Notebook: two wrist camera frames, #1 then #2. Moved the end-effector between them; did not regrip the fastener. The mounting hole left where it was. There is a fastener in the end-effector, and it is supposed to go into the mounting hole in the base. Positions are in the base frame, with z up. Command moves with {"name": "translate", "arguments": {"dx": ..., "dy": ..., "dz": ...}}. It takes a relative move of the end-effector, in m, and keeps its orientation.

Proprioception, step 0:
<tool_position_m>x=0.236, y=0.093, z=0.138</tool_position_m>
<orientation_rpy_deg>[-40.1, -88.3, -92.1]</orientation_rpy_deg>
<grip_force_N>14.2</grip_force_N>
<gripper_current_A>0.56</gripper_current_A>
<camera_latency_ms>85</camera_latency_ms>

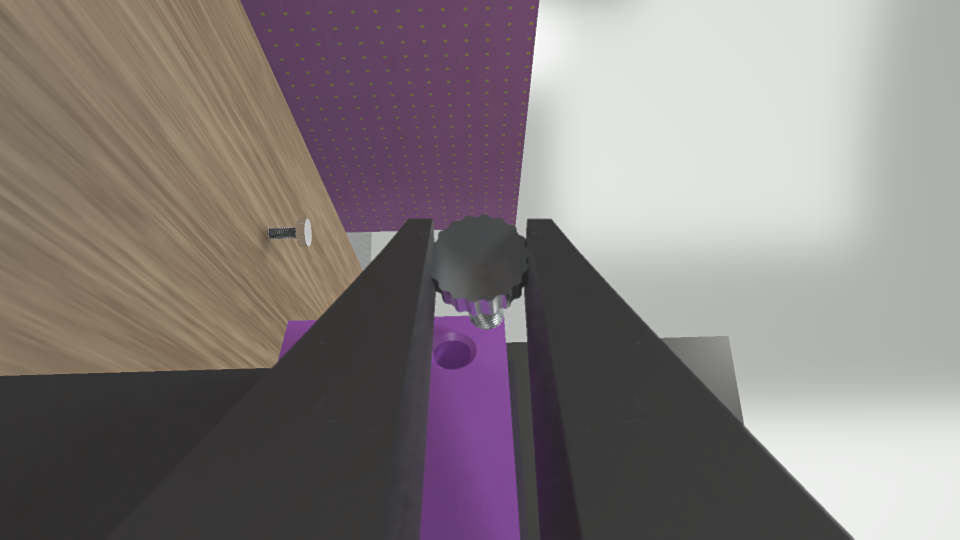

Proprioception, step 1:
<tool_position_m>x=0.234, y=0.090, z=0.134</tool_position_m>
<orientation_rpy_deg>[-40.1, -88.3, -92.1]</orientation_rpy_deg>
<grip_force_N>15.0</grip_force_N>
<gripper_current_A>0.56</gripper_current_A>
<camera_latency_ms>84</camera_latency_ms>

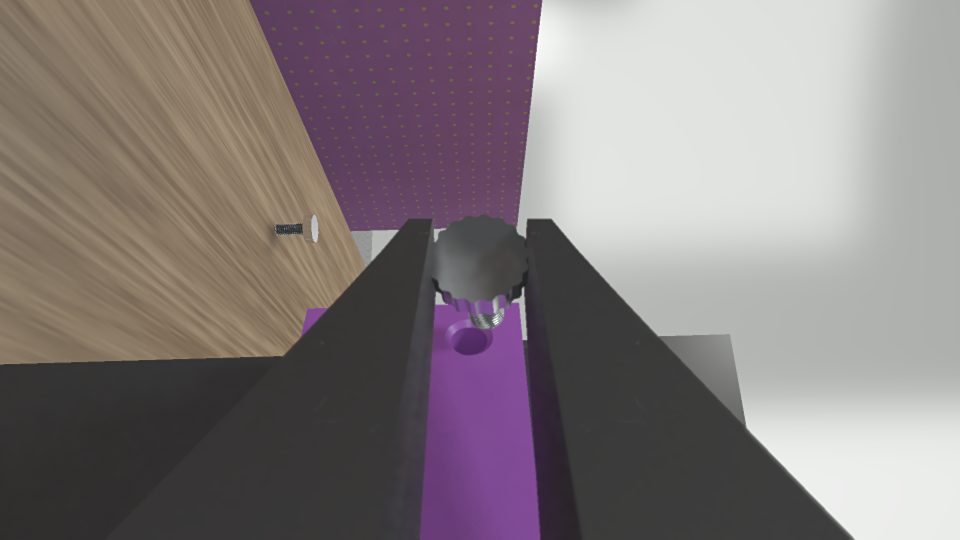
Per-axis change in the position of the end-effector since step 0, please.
x=-0.002, y=-0.003, z=-0.004
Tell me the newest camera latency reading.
84 ms
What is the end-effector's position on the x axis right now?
0.234 m
